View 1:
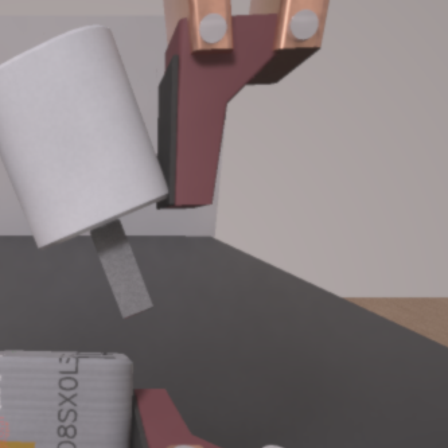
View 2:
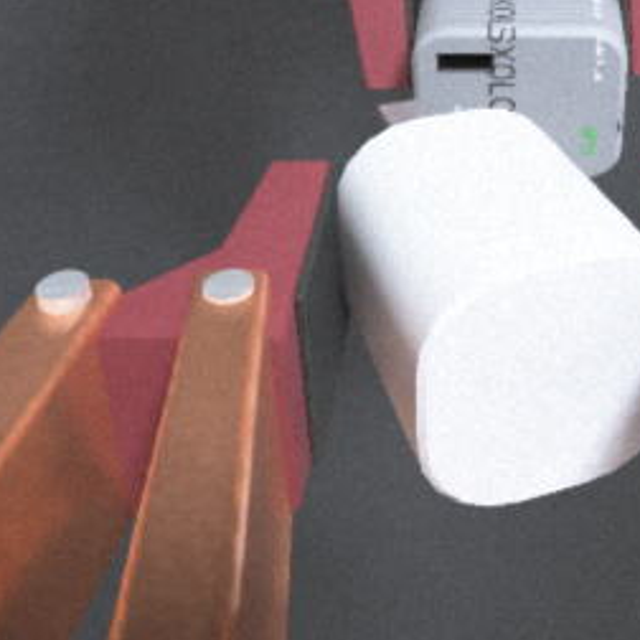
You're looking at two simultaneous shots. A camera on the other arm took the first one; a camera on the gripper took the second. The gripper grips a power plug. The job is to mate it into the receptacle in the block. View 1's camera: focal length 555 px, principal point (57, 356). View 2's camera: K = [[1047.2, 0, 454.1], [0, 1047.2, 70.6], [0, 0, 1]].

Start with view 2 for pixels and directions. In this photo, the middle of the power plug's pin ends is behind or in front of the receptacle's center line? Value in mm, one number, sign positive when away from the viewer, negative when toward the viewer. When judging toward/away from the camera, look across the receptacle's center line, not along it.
2
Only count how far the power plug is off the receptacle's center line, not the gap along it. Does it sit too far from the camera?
Yes.
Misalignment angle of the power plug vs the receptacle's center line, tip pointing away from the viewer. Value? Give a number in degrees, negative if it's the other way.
13
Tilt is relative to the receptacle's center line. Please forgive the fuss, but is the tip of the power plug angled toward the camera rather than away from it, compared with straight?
No
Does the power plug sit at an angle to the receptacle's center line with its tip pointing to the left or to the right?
Left
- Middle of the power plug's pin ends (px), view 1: (136, 308)
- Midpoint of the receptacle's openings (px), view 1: (94, 355)
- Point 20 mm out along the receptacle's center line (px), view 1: (97, 260)
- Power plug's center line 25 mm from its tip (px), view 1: (92, 195)
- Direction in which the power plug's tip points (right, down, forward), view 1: [0.38, 0.90, 0.19]
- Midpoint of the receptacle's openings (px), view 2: (466, 100)
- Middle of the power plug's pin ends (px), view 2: (400, 148)
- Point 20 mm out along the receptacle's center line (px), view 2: (459, 191)
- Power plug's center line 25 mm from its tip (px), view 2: (464, 243)
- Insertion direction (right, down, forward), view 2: [0.06, -0.56, 0.83]
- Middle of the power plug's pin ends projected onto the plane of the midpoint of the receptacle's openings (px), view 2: (407, 104)
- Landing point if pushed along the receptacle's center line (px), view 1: (135, 356)
